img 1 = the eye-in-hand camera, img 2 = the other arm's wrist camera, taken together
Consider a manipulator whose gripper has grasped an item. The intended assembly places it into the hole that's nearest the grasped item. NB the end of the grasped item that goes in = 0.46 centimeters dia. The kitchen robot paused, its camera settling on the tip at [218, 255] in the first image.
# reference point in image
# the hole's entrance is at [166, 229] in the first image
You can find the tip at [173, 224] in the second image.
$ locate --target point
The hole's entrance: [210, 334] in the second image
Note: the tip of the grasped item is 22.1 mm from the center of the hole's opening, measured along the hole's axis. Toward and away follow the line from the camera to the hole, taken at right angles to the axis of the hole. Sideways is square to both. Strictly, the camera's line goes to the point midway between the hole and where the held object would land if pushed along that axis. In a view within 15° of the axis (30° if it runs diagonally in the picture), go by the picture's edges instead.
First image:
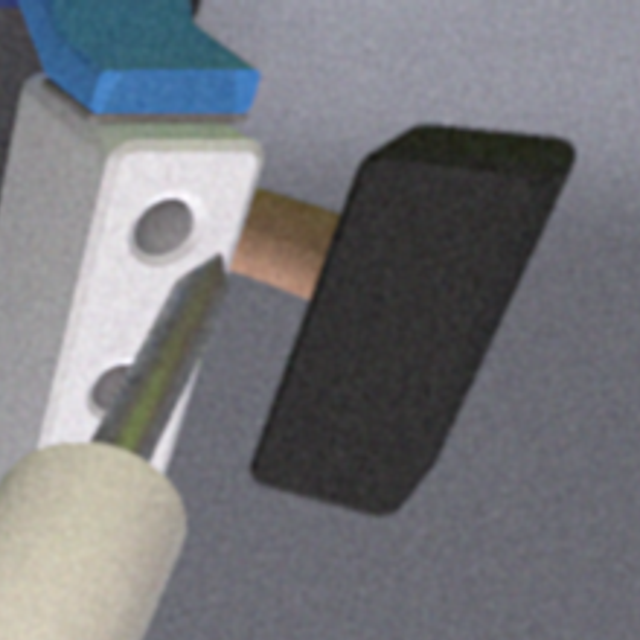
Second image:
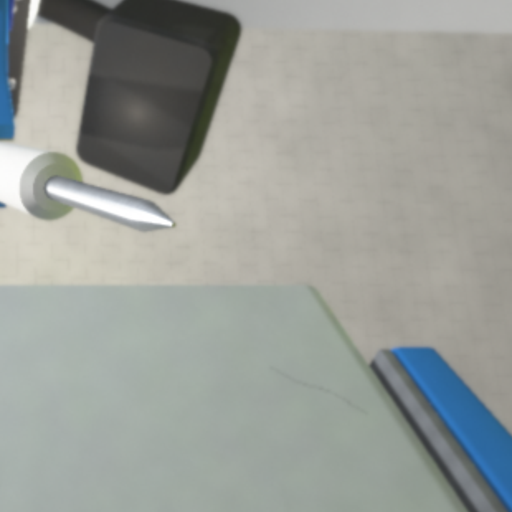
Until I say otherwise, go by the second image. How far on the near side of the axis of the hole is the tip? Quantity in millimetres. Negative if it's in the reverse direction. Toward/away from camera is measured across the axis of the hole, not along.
-4.5
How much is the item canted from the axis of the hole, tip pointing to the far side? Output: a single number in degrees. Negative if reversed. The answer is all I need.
-17
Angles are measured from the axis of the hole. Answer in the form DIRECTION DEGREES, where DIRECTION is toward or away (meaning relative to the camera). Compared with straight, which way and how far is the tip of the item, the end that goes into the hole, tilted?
toward 17
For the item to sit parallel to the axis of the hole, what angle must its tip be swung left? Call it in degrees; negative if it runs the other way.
25
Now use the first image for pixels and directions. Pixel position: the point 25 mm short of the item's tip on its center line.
[142, 407]
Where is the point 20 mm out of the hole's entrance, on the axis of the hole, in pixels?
[233, 288]
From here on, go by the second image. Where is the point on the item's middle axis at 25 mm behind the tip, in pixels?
[87, 197]
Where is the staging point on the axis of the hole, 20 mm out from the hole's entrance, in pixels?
[156, 216]
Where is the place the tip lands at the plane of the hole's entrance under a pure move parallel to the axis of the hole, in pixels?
[236, 354]
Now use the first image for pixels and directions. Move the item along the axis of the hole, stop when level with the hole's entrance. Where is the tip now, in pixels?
[145, 194]
